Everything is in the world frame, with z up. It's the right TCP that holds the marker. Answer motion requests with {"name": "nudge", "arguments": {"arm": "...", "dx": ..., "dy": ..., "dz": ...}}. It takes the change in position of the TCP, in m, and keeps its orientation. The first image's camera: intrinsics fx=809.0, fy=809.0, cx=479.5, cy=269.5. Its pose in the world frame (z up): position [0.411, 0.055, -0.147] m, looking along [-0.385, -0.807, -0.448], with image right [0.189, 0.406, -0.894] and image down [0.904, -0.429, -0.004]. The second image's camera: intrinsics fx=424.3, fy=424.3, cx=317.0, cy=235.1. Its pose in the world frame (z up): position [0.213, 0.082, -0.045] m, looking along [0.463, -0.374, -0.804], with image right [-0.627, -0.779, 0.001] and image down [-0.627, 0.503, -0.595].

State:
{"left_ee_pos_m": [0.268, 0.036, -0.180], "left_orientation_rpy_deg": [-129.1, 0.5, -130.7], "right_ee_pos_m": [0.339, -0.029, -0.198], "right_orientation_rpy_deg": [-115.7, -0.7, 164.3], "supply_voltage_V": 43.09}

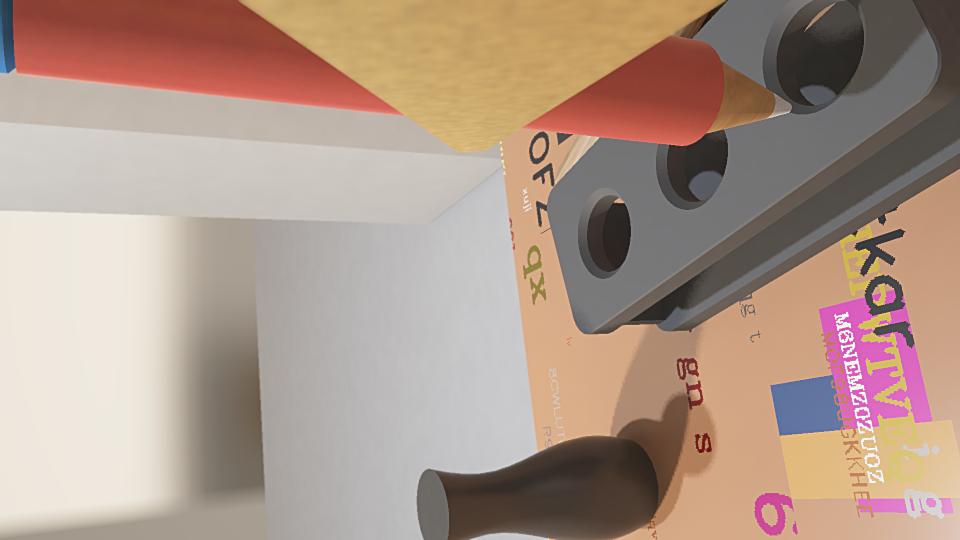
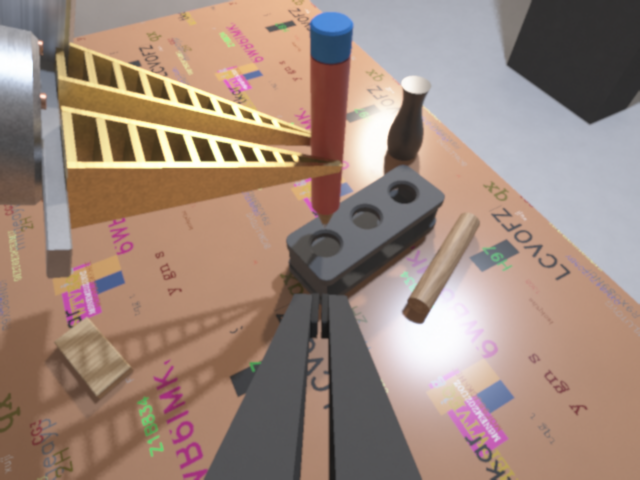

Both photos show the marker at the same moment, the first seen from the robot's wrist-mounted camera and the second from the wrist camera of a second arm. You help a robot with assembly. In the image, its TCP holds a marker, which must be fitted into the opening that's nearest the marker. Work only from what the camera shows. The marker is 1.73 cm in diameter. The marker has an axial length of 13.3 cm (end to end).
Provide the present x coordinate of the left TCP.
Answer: 0.268
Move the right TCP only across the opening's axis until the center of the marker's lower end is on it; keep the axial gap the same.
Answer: {"name": "nudge", "arguments": {"arm": "right", "dx": -0.009, "dy": 0.006, "dz": 0.000}}
